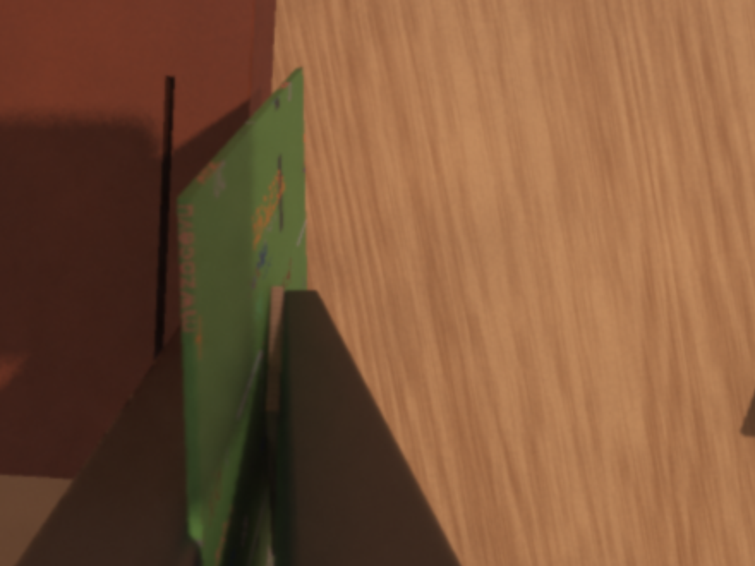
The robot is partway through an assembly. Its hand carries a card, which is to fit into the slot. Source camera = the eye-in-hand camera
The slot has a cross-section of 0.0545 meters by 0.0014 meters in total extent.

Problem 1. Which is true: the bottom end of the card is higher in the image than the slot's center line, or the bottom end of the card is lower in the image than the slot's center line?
higher
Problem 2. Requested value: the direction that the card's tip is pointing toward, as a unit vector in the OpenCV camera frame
[0.07, -0.13, 0.99]
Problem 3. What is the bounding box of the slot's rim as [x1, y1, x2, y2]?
[150, 82, 174, 442]
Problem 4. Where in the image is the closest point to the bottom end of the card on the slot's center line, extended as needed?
(159, 269)
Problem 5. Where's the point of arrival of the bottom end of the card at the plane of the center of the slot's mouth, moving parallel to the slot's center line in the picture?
(304, 254)
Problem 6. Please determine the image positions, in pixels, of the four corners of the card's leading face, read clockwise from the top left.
(296, 77), (303, 77), (310, 432), (303, 432)
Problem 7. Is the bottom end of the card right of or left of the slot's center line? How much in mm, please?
right, 20.3 mm
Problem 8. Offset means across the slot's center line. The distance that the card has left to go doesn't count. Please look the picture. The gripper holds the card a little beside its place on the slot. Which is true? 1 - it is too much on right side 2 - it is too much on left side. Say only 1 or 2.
1
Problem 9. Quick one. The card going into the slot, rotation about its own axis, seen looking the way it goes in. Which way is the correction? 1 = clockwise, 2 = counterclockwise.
1
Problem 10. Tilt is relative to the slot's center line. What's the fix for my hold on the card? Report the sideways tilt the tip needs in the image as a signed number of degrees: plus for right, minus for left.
-3°
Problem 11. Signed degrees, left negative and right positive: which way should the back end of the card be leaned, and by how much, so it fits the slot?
+3°
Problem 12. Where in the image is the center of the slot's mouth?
(162, 265)
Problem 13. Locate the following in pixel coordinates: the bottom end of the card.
(303, 258)
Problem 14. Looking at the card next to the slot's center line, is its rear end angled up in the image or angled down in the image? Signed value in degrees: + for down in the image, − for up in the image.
1
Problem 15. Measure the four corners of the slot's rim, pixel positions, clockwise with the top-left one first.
(165, 82), (174, 82), (159, 442), (150, 441)
